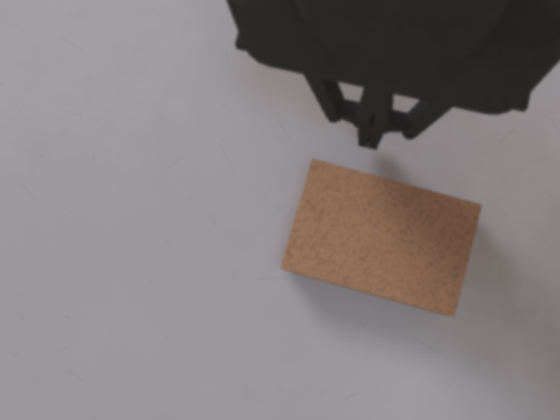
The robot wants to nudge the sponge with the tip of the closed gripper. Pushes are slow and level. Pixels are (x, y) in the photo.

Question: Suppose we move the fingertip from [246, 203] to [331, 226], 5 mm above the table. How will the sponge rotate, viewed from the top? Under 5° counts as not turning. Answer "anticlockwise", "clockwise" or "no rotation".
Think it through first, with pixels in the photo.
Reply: In the photo, it goes mostly right.
The center of mass is at [380, 238].
The push's line passes through the center of mass.
Pushing right, through the center of mass, slides it with almost no turn.
Answer: no rotation
